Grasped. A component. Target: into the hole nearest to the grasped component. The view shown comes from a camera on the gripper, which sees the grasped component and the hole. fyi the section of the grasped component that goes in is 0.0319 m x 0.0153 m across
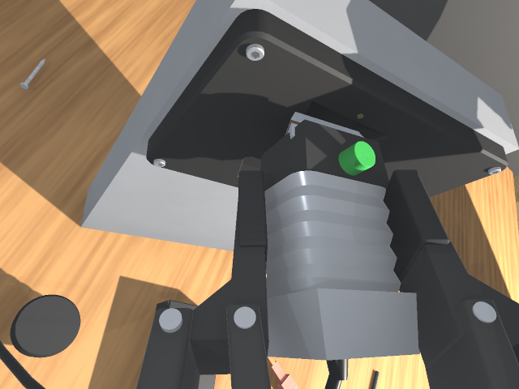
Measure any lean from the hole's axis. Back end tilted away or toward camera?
away
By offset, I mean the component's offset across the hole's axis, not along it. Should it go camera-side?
No.
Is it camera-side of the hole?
Yes.
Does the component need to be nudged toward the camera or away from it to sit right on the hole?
Away from it
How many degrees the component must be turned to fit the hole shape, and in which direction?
5° clockwise
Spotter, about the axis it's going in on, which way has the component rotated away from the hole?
Counterclockwise
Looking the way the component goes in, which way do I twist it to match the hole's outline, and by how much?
Clockwise, 5°
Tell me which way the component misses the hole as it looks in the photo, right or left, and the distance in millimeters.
Left, 5.8 millimeters
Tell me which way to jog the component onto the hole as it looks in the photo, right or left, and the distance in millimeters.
Right, 5.8 millimeters
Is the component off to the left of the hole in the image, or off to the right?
It's off to the left.
